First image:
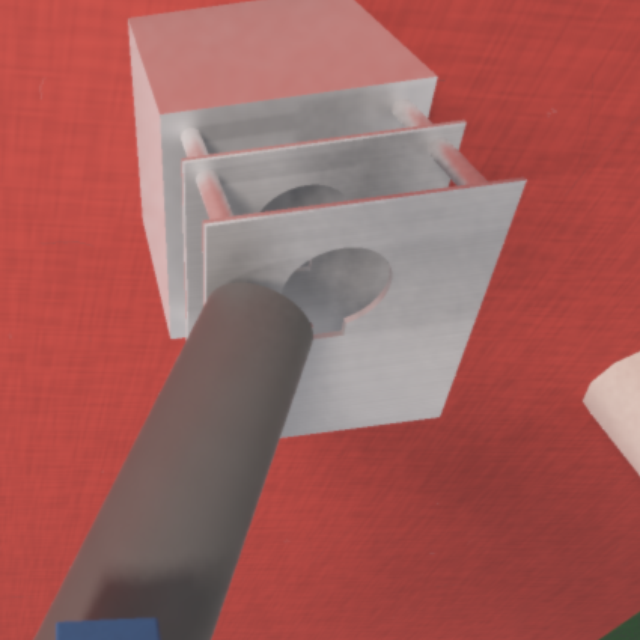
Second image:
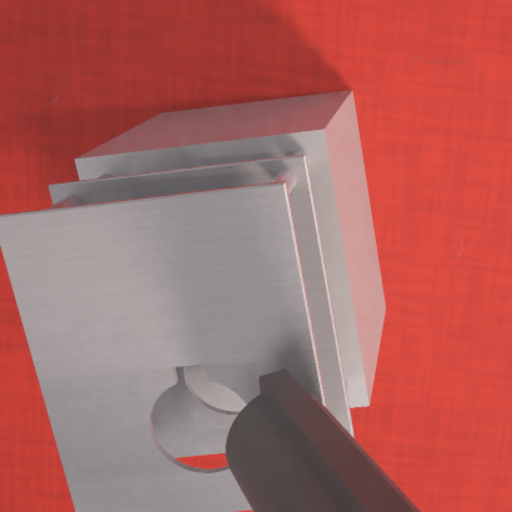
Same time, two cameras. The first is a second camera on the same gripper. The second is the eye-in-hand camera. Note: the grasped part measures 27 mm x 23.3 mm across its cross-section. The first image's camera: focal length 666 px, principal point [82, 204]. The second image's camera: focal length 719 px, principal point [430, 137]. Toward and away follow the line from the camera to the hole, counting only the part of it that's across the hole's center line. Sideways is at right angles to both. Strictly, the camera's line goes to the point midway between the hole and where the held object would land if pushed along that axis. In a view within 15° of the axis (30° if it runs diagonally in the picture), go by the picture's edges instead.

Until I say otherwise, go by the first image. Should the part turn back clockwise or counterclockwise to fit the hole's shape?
counterclockwise

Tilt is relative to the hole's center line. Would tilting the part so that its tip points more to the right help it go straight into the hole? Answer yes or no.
no
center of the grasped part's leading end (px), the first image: [257, 323]
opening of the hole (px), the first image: [336, 289]
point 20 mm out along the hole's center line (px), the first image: [373, 361]
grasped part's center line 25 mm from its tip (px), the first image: [217, 416]
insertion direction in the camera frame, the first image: [-0.07, -0.61, 0.79]
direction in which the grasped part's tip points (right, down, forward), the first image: [0.47, -0.60, 0.65]
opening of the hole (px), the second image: [202, 427]
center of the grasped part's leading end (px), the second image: [277, 436]
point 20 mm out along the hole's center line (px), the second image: [170, 488]
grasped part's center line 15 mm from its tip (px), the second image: [302, 471]
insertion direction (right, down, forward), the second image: [0.02, -0.23, 0.97]
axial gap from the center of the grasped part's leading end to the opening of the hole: 6 mm
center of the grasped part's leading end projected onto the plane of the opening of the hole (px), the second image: [283, 418]
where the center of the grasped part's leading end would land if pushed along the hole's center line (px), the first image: [249, 301]

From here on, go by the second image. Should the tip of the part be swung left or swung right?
It should be swung right.
